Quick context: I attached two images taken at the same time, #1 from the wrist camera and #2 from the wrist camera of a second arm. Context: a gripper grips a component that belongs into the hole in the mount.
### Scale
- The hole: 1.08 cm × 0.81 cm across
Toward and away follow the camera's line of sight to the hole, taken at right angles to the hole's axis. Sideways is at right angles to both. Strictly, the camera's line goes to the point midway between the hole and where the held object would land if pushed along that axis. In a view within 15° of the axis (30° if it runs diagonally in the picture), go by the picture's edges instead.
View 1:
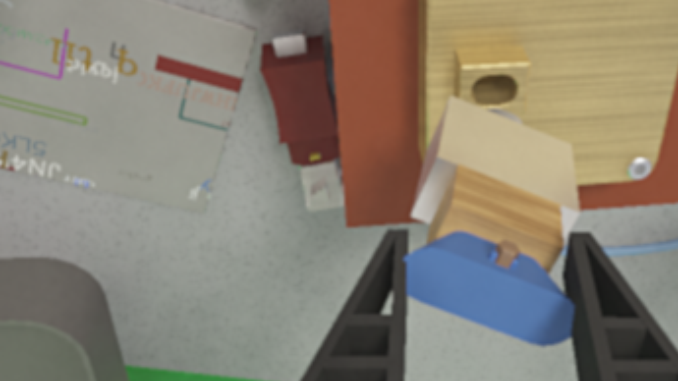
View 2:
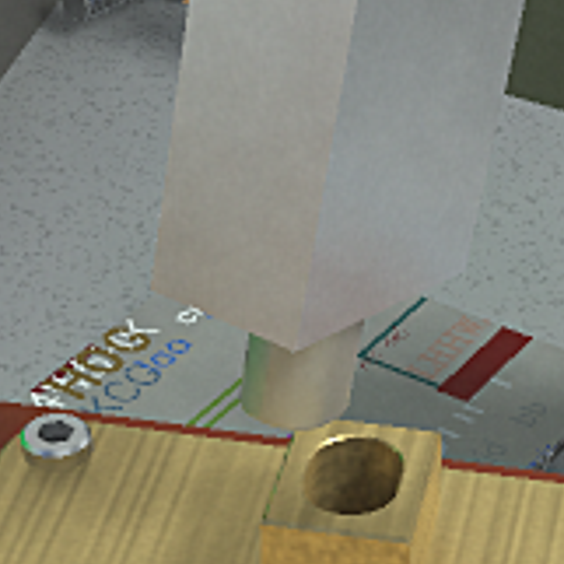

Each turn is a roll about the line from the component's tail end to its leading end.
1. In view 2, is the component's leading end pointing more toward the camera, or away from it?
away
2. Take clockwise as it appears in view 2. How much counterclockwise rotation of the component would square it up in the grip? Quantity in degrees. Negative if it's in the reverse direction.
20.5
